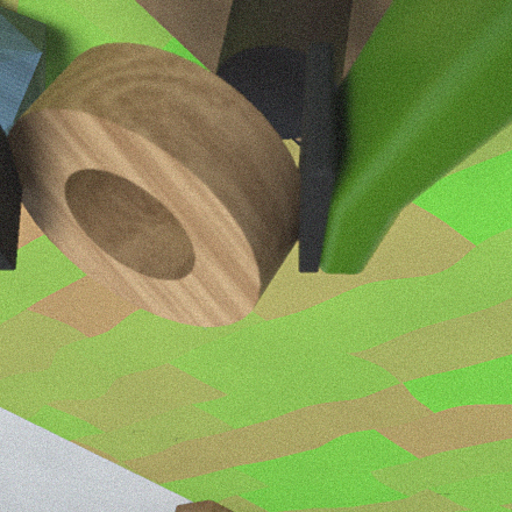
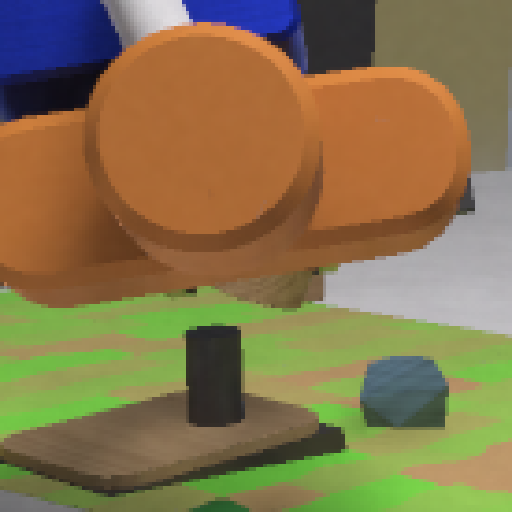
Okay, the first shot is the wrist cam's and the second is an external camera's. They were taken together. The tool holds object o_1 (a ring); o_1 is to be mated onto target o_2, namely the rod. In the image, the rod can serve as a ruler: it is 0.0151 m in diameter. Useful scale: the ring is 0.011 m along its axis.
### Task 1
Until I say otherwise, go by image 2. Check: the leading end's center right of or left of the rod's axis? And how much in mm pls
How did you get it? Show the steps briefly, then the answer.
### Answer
Leading end at (245, 287), rod at (212, 331)
Gap along the axis ≈ 12.0 mm
Pushed straight on, it lands at (247, 330)
Its miss has a component of 34.1 px right
Scale that way ≈ 3.77 px/mm
Offset = 34.1 / 3.77 = 9.0 mm
Answer: Right, 9.0 mm
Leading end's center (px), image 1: (182, 158)
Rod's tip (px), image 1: (276, 95)
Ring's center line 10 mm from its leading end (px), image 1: (134, 220)
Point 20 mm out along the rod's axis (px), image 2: (210, 259)
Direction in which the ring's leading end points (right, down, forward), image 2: [-0.35, 0.93, 0.10]
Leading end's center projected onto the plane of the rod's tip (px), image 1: (200, 84)
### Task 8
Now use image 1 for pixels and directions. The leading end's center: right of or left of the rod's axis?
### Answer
Left
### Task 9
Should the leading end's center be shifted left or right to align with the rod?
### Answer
Right
